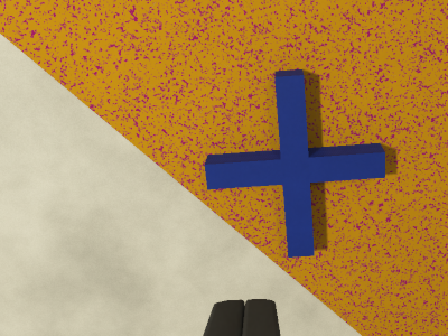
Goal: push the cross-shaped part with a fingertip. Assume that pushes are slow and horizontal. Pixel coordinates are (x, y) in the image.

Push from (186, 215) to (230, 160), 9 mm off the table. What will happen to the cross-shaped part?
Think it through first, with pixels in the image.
In the image, it goes mostly up.
The center of mass is at (295, 166).
The push's line passes left of the center of mass.
Pushing up, left of the center of mass, turns it clockwise.
Answer: It slides, and turns clockwise by about 20° (seen from above).
